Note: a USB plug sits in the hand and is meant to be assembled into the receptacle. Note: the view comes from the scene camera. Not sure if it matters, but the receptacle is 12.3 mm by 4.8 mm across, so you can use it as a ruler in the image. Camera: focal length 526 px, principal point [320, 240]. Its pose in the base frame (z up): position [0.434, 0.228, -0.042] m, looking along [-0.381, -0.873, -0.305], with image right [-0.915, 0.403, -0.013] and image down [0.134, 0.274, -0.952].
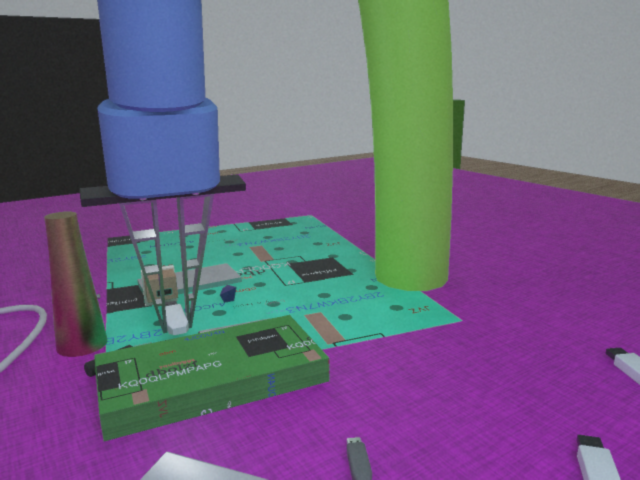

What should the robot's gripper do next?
It's lined up and straight, so slide it straight in.

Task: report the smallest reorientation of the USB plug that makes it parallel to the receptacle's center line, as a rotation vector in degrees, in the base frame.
[0, 0, 0]

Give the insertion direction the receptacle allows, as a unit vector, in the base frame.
[0.00, -1.00, 0.00]

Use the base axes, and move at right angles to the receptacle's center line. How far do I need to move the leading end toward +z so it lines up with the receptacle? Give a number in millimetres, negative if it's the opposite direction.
-0.1

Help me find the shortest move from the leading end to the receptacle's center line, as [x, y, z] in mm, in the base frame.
[0.0, 0.0, -0.1]

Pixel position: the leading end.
[169, 304]

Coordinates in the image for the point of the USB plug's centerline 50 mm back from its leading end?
[179, 329]

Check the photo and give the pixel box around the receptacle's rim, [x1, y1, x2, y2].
[157, 288, 171, 296]

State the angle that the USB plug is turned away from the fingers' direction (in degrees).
81°

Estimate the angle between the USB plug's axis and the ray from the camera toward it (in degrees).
25°

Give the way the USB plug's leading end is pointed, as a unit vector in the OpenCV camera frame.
[-0.40, -0.28, 0.87]

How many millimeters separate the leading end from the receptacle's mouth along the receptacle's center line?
28.0 mm

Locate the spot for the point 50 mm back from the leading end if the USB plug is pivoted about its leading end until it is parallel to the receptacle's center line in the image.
[179, 329]

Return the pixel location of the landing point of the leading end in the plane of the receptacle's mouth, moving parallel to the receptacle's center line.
[164, 292]
